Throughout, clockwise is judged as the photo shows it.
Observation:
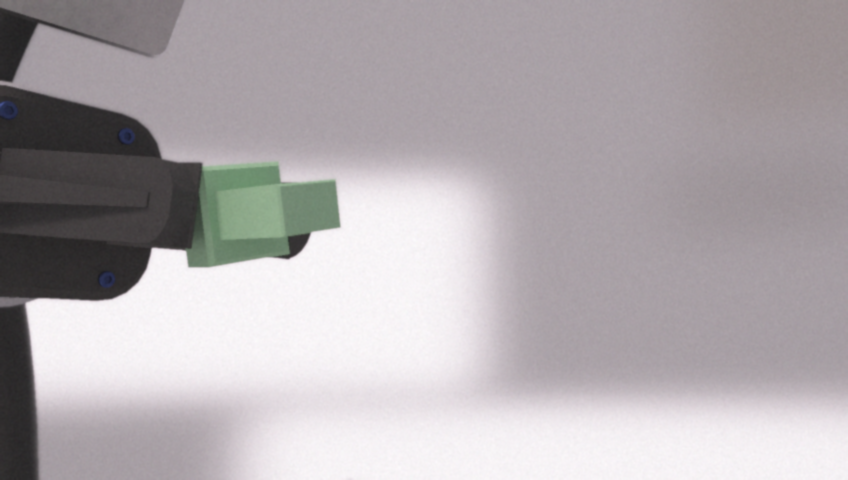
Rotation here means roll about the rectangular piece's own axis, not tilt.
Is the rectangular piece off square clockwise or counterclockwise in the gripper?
counterclockwise
